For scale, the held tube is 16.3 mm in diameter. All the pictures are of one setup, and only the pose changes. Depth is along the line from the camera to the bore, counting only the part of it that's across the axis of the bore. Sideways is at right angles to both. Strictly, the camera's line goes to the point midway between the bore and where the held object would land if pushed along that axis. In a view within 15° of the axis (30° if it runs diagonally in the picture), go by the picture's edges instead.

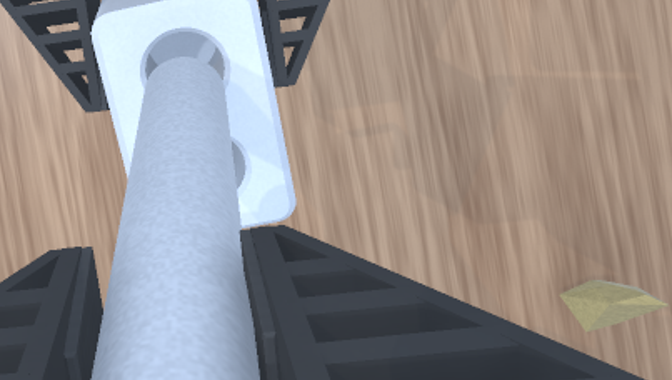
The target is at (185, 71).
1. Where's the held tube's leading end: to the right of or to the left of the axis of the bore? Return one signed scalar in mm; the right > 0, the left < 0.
-0.6

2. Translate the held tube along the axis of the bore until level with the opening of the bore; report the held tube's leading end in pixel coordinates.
(183, 78)

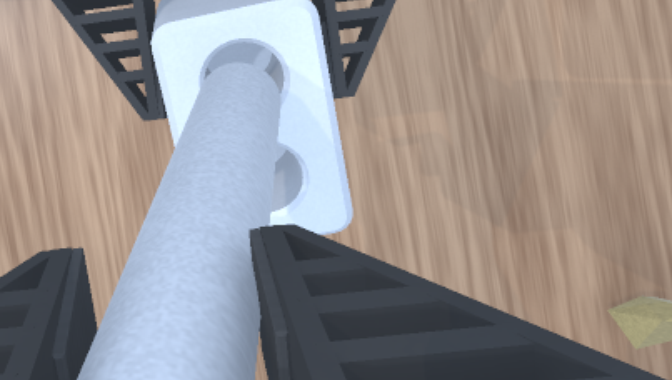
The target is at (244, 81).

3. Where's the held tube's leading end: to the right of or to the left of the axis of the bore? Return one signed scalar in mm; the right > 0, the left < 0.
-1.9

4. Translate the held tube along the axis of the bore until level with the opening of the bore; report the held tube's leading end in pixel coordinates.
(235, 82)

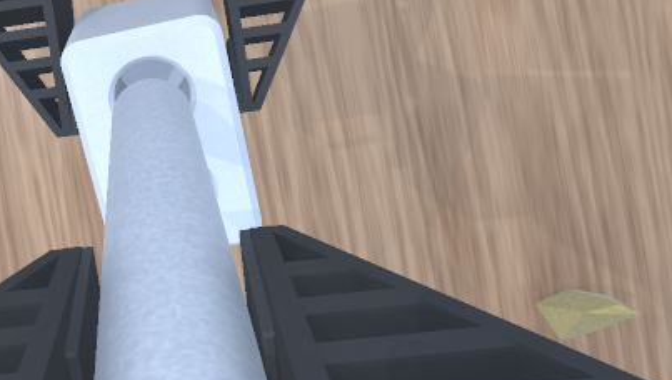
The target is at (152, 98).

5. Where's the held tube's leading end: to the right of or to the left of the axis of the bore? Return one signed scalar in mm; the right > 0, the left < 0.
-0.1

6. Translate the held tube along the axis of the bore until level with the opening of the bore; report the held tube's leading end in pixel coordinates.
(152, 96)

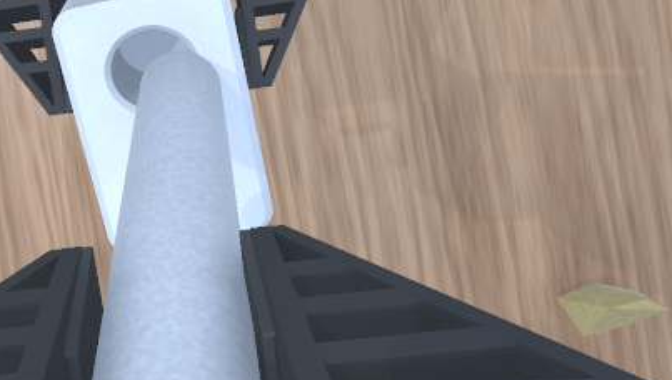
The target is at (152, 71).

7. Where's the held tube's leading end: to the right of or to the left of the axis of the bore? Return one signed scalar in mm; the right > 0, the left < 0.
5.5

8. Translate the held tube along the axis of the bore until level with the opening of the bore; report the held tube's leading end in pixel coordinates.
(180, 88)

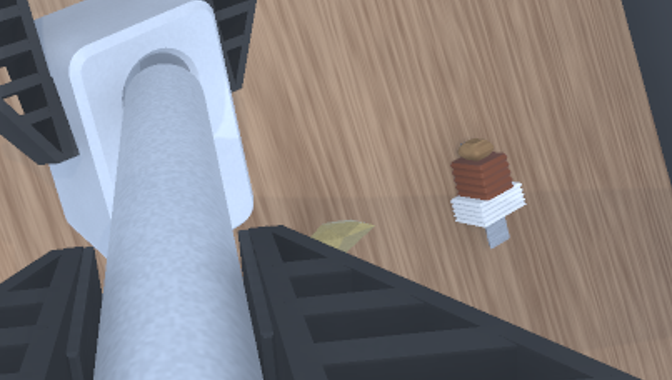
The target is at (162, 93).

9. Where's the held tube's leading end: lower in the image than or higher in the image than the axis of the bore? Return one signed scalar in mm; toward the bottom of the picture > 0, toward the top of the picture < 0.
1.4

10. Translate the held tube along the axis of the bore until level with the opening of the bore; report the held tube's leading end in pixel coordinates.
(153, 96)

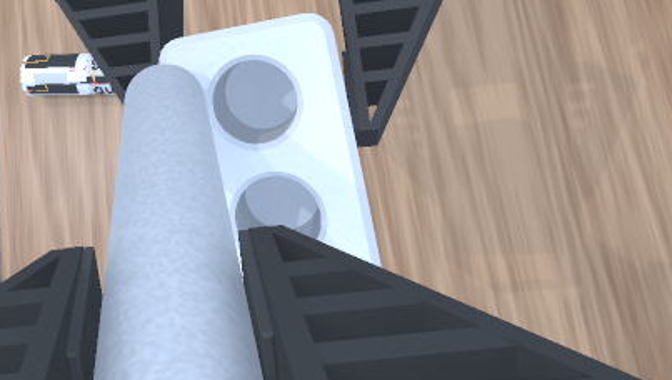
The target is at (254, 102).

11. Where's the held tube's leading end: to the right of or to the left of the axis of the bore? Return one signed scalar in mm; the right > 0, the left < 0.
-17.5

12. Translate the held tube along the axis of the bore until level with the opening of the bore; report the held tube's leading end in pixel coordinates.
(169, 99)

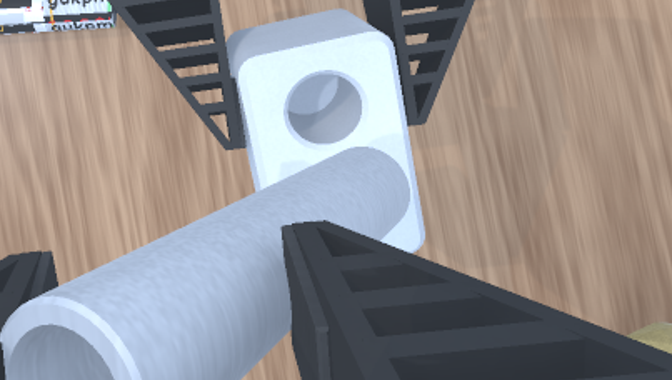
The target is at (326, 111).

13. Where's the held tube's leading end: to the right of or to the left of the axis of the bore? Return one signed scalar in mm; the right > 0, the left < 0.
0.7

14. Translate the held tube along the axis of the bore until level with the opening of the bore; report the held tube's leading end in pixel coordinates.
(328, 135)

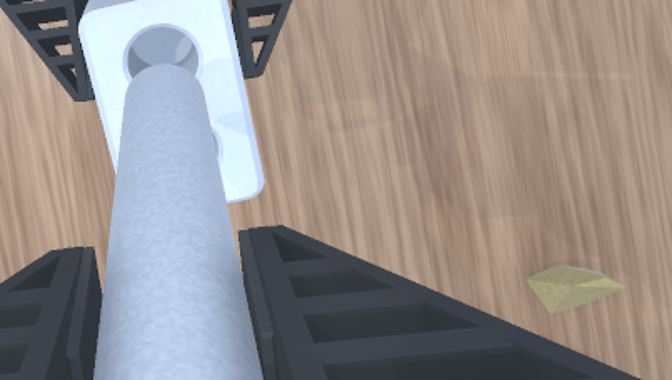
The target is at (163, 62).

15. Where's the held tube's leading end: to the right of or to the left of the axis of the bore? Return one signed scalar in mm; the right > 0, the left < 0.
0.0

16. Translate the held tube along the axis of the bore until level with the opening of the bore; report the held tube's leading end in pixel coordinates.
(163, 62)
